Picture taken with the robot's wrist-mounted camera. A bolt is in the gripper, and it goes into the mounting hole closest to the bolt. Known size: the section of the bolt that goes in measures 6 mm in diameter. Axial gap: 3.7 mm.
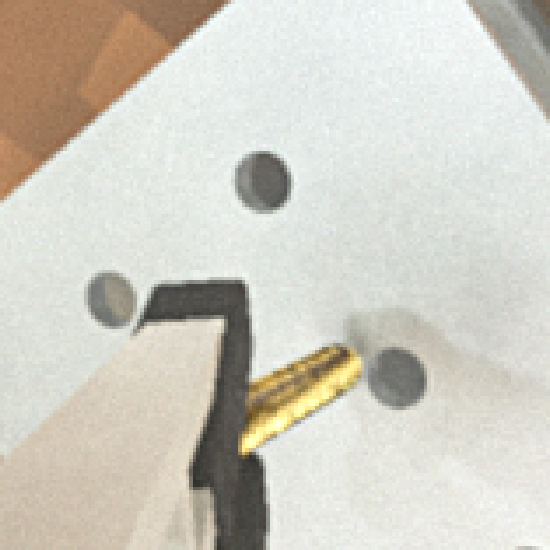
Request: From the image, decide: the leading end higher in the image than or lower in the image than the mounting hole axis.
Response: Higher
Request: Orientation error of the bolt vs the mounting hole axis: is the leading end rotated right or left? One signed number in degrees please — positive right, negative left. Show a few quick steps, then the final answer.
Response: Leading end at (338, 368)
20 mm back along its center line: (261, 410)
If it were straight, that would be at (268, 421)
The difference has a component of 7.6 px left
At about 9.48 px/mm, that's 7.6 / 9.48 = 0.8 mm
Its tail end leans asin(0.8 / 20) = 2° that way, so its leading end points right
Final answer: 2
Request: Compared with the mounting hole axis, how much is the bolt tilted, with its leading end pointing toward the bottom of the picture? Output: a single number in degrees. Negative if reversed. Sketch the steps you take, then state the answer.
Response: Leading end at (338, 368)
20 mm back along its center line: (261, 410)
If it were straight, that would be at (268, 421)
The difference has a component of 10.1 px toward the top of the picture
At about 9.78 px/mm, that's 10.1 / 9.78 = 1.0 mm
Its tail end leans asin(1.0 / 20) = 3° that way, so its leading end points toward the bottom of the picture
Final answer: 3
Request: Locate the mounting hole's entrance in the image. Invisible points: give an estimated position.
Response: (396, 378)
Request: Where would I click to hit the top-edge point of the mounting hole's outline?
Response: (396, 347)
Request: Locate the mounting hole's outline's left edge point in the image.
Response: (365, 375)
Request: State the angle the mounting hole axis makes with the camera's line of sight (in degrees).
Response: 23 deg
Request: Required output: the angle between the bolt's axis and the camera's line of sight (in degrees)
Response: 25 deg
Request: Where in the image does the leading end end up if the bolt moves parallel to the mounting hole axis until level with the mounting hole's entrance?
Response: (349, 359)
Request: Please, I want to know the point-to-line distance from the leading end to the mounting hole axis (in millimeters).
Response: 6.0 mm
